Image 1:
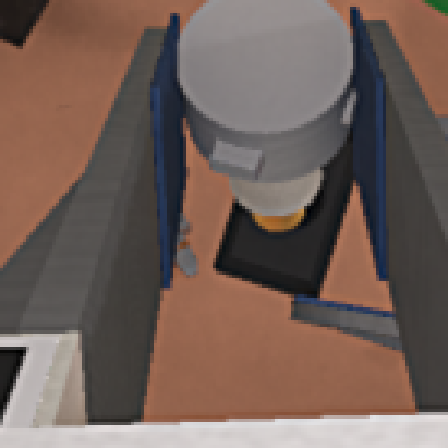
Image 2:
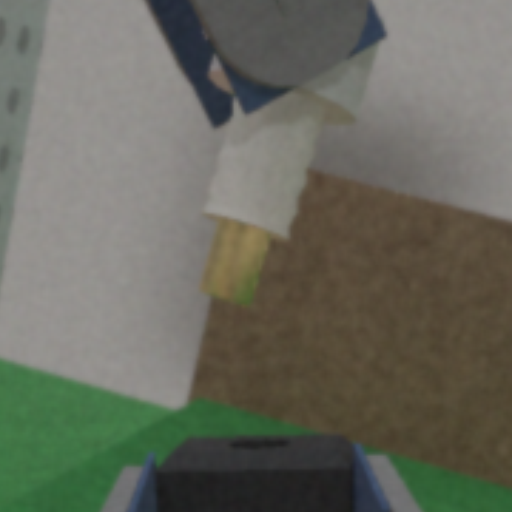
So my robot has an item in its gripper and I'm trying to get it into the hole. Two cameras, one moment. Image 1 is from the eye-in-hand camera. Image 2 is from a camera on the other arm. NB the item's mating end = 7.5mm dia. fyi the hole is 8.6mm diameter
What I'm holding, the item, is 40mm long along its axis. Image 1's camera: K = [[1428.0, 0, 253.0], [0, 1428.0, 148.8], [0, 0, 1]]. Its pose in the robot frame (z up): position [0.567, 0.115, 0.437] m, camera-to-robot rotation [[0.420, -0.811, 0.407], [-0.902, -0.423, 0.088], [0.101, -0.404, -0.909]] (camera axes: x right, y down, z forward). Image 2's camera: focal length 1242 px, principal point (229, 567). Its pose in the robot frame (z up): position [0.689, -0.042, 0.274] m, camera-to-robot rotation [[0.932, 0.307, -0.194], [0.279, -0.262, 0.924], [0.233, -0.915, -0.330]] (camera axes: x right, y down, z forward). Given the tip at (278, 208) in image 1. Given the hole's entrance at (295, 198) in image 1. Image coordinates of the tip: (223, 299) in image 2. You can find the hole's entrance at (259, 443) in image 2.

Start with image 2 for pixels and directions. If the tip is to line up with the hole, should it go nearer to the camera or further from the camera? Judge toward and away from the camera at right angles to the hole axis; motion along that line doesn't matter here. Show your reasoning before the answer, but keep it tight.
Tip at (223, 299), hole at (259, 443)
Gap along the axis ≈ 20.0 mm
Pushed straight in, it lands at (230, 442)
Its miss has a component of 2.2 px further from the camera
Scale that way ≈ 1.16 px/mm
Offset = 2.2 / 1.16 = 1.9 mm
Final answer: nearer
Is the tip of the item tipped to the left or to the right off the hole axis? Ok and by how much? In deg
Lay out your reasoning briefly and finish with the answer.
Tip at (223, 299)
20 mm back along its center line: (266, 154)
If it were straight, that would be at (216, 146)
The difference has a component of 49.0 px to the right
At about 7.42 px/mm, that's 49.0 / 7.42 = 6.6 mm
Its tail end leans asin(6.6 / 20) = 19° that way, so its tip points to the left
Final answer: left, 19 deg
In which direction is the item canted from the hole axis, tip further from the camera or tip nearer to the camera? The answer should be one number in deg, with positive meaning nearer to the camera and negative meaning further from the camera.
5
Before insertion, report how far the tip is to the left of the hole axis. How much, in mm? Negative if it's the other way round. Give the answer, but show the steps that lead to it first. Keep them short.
Tip at (223, 299), hole at (259, 443)
Gap along the axis ≈ 20.0 mm
Pushed straight in, it lands at (230, 442)
Its miss has a component of 28.8 px to the left
Scale that way ≈ 7.06 px/mm
Offset = 28.8 / 7.06 = 4.1 mm
Final answer: 4.1
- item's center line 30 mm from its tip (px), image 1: (268, 99)
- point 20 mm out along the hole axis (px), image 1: (296, 181)
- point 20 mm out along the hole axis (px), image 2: (253, 298)
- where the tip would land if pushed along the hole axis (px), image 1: (279, 222)
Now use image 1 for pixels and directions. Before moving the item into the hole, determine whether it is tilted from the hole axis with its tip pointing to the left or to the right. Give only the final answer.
right
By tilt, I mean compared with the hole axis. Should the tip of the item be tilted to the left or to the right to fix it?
The tip should be tilted to the left.
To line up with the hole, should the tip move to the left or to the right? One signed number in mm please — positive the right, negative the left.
2.5
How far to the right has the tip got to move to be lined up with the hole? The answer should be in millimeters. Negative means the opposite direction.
2.5
